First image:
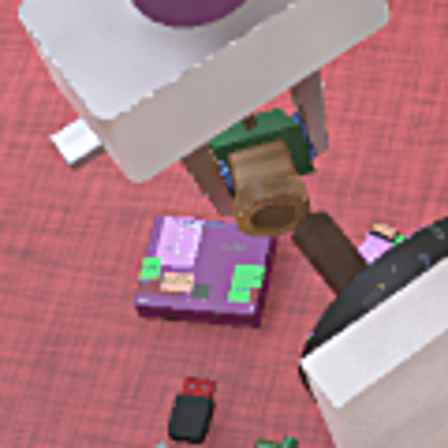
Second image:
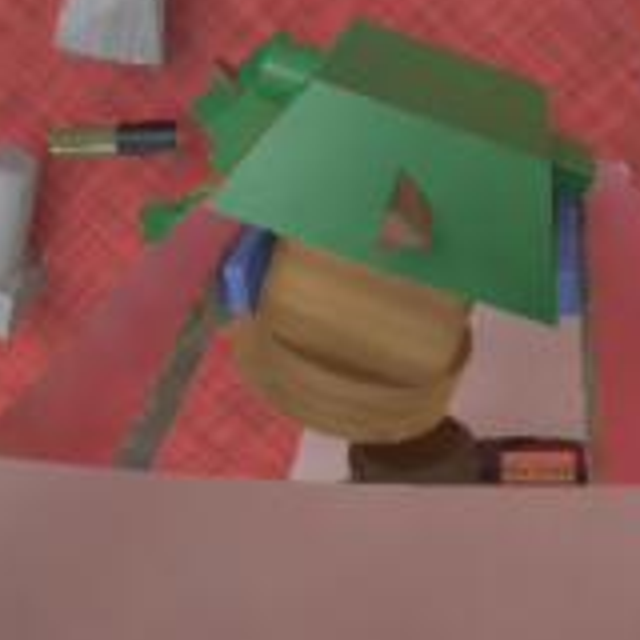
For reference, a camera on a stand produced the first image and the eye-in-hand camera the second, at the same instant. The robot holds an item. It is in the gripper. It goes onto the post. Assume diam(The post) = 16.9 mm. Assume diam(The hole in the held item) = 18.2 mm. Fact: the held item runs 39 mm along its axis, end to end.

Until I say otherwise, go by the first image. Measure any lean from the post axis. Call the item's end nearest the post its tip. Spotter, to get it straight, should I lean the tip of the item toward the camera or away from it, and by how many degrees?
Away from the camera, 5.4°
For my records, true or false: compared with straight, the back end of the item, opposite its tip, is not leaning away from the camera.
False
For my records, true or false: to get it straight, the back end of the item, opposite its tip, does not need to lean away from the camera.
True
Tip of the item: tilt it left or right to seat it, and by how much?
Right by 20.9°
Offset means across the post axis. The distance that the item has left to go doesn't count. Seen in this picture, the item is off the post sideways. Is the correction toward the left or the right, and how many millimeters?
Toward the right, 8.0 mm
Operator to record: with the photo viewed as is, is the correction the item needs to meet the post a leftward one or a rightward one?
Rightward
